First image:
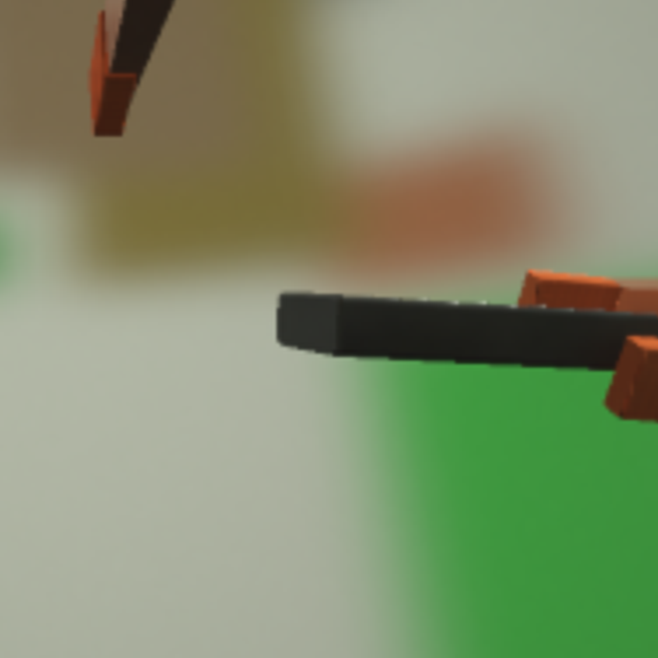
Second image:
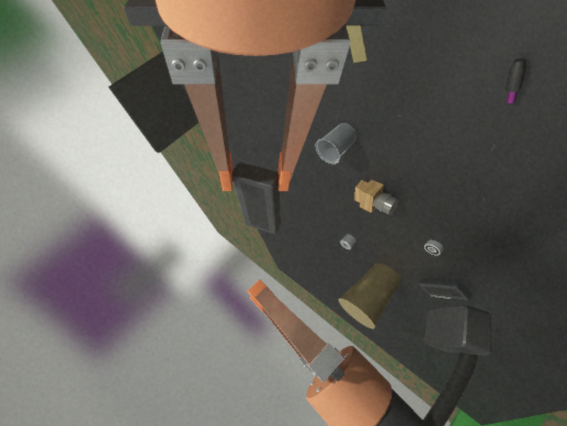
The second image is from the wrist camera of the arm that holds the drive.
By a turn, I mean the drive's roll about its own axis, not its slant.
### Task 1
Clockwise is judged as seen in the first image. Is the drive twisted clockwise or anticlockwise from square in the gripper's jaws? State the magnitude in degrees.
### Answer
anticlockwise, 22°
